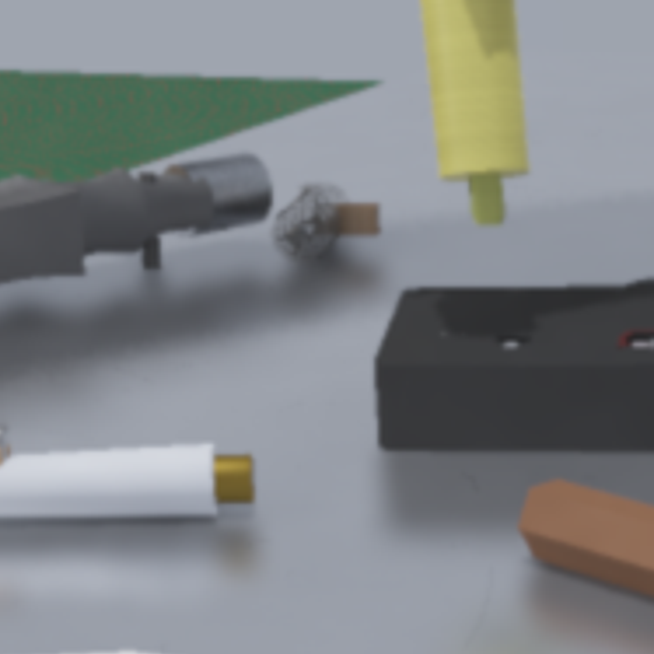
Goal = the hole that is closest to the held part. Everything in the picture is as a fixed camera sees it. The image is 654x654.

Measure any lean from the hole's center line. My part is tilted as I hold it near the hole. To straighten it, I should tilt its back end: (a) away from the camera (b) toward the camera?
b

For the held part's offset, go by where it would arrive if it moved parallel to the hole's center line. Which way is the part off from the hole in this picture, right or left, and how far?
Left, 2.7 mm

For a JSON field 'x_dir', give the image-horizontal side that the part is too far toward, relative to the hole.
left

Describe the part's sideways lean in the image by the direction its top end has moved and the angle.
Left, 2°
